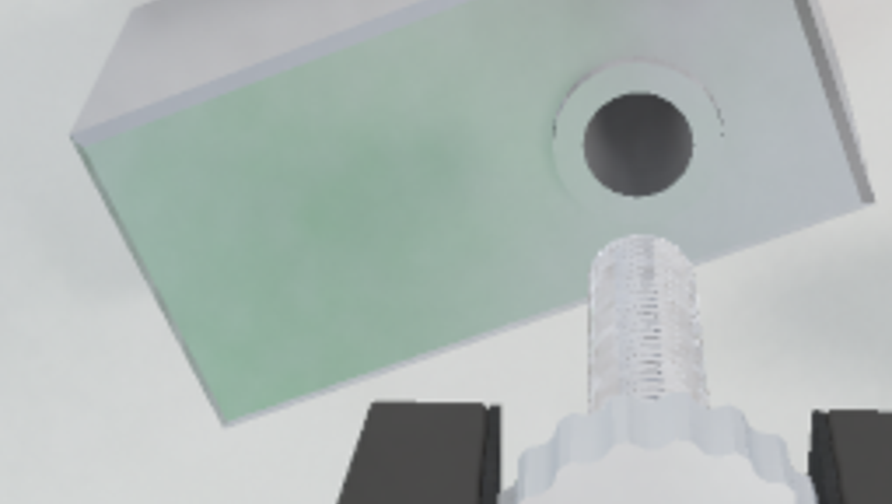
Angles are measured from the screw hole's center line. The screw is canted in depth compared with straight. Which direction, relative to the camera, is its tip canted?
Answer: Away from the camera
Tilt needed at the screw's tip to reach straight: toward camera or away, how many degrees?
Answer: Toward, 2°
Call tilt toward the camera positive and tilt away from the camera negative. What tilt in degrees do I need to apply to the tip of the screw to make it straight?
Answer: +2°
